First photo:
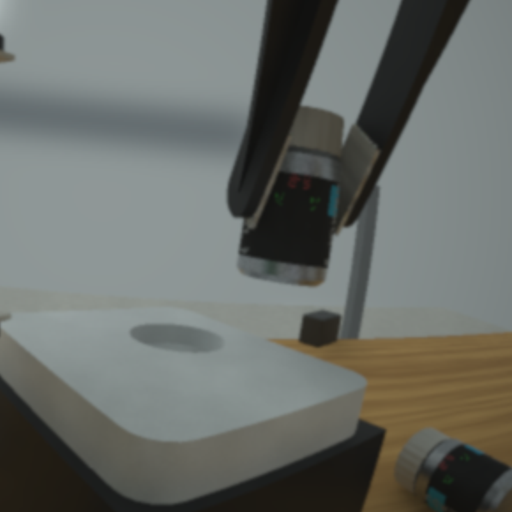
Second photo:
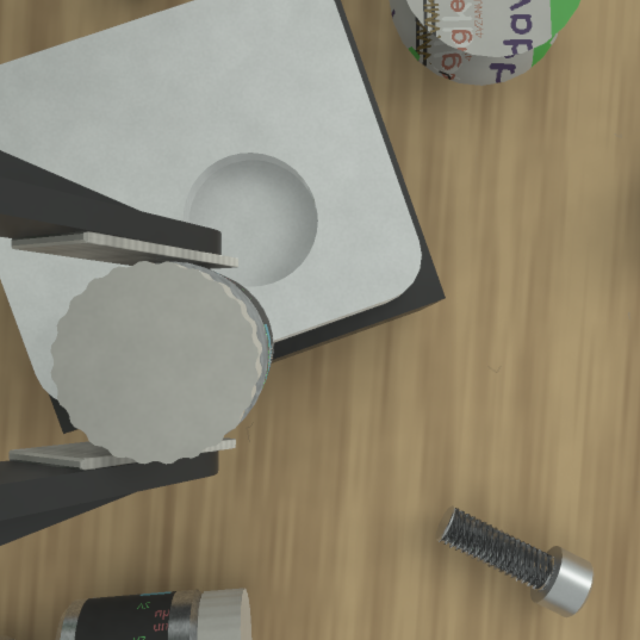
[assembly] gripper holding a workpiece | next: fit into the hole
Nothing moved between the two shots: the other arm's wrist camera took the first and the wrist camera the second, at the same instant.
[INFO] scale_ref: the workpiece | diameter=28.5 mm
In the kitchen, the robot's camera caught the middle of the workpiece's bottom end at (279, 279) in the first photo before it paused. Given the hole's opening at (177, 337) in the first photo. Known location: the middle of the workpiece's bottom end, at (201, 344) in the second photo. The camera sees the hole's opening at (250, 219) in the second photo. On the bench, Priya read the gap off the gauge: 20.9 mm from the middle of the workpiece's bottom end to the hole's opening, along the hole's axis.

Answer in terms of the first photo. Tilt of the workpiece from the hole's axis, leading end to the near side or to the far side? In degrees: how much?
4° to the near side

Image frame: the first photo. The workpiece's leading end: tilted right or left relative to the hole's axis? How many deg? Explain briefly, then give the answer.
Leading end at (279, 279)
50 mm back along its center line: (301, 120)
If it were straight, that would be at (297, 117)
The difference has a component of 5.7 px right
At about 3.15 px/mm, that's 5.7 / 3.15 = 1.8 mm
Its upper end leans asin(1.8 / 50) = 2° that way, so its leading end points left
So: 2° left
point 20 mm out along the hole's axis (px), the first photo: (186, 273)
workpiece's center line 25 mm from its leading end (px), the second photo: (183, 351)
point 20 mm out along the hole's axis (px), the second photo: (240, 202)
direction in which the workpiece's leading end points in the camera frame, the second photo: [-0.10, -0.07, 0.99]
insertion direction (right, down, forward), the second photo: [-0.05, -0.01, 1.00]
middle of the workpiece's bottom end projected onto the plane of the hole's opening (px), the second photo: (216, 345)
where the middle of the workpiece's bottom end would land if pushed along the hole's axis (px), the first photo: (269, 344)

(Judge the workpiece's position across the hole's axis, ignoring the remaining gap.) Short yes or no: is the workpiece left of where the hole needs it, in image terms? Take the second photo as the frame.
Yes

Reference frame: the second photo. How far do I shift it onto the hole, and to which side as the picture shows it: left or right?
7.6 mm to the right

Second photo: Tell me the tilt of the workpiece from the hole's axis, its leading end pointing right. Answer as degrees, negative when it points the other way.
-3

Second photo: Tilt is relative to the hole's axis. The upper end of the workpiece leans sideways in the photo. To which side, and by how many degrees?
Right, 3°
